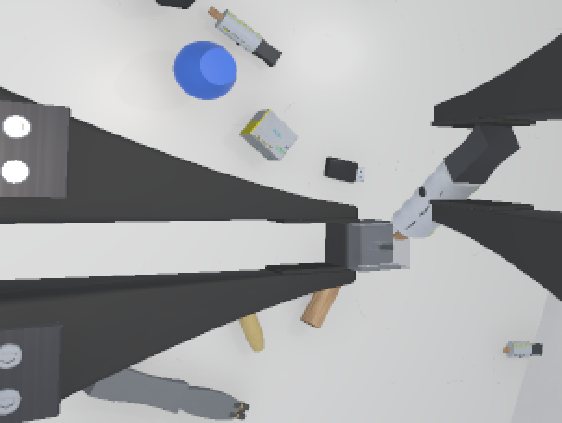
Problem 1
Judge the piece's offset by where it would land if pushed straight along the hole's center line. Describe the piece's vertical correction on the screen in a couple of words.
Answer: Move it down
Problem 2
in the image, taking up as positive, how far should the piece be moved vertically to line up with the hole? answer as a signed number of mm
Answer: -3.0 mm
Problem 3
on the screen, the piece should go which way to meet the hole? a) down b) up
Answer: a
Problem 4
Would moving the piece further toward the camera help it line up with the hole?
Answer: No
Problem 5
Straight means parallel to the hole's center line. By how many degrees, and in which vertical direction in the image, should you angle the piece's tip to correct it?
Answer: 34° up
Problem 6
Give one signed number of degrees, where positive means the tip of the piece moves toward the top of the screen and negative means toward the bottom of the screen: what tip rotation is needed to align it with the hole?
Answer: 34
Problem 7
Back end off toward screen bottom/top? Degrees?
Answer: Toward screen top, 34°
